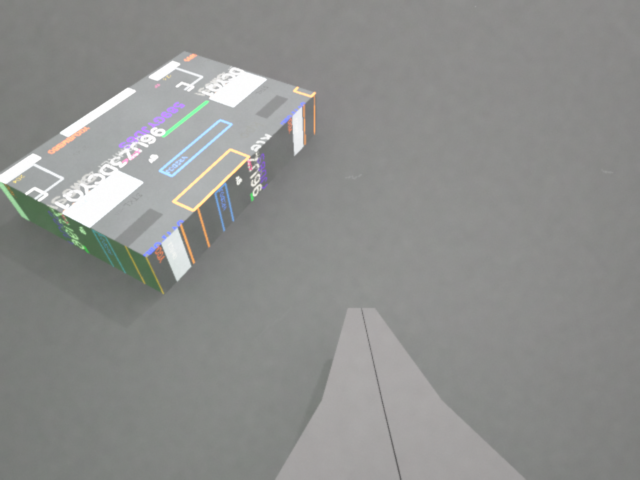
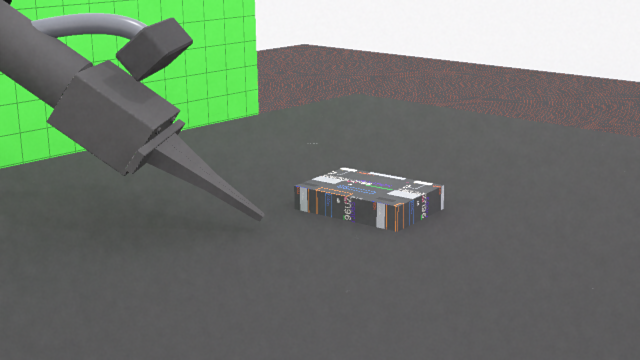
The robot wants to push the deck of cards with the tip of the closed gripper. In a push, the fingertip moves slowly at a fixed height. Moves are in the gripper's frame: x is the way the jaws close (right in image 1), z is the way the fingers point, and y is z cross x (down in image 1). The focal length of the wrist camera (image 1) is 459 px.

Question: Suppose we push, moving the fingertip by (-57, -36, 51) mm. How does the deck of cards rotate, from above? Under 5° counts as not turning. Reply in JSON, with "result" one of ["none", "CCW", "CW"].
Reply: {"result": "none"}

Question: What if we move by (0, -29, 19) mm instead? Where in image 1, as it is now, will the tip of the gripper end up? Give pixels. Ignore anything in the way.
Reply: (357, 189)

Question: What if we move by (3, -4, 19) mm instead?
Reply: (366, 275)
